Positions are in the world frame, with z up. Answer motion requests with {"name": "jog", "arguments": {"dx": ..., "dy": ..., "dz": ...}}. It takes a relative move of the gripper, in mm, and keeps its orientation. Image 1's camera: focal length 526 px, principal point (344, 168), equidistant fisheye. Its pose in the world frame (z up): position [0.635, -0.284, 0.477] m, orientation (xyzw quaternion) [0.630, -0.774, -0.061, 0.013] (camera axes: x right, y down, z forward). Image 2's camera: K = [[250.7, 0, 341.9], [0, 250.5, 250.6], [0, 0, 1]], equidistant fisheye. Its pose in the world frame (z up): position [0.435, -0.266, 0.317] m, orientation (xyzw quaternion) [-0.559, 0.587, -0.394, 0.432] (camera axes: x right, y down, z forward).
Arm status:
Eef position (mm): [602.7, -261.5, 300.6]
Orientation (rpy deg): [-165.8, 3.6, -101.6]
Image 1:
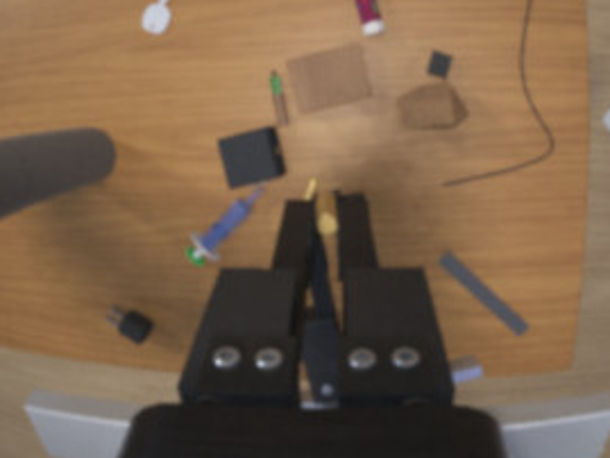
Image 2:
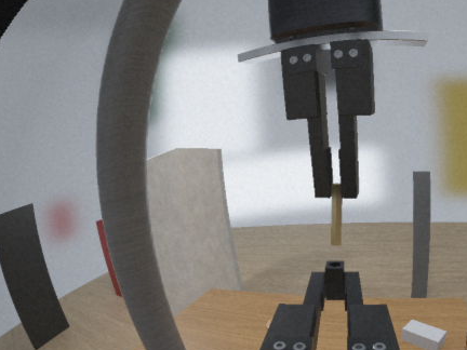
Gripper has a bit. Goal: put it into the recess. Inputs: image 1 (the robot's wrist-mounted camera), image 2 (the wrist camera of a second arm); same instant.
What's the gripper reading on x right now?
602.7
